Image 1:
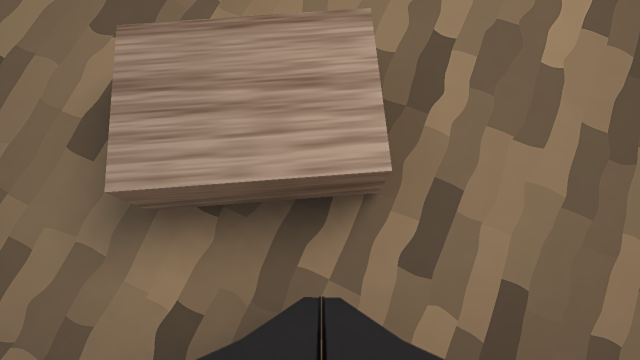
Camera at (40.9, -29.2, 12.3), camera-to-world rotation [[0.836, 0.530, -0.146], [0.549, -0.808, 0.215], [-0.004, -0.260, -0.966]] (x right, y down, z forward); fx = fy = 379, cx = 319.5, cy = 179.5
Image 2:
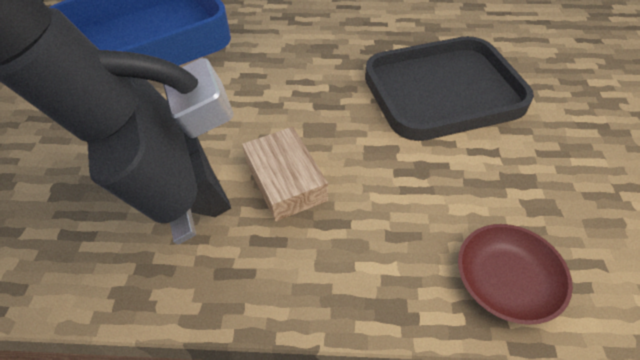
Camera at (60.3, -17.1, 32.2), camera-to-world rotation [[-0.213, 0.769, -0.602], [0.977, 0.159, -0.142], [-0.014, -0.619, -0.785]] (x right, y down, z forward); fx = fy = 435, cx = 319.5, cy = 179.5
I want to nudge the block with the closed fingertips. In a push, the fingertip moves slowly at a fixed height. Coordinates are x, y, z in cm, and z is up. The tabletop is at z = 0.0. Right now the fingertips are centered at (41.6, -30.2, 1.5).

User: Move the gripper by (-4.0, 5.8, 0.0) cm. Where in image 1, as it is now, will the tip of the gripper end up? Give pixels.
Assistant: (316, 86)

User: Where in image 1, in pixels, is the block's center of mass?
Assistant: (254, 113)

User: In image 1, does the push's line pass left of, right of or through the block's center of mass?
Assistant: Right of it

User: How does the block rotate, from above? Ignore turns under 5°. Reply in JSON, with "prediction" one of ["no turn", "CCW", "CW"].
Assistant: {"prediction": "CCW"}
